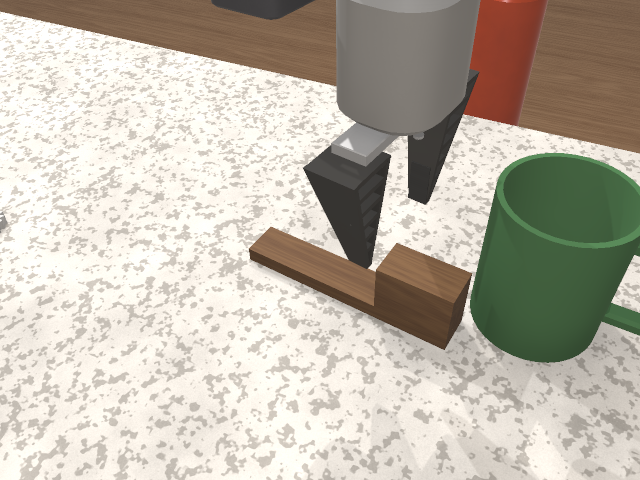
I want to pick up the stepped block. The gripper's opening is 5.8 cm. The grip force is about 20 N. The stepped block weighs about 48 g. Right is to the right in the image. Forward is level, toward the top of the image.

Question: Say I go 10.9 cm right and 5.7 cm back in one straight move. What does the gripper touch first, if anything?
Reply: The mug
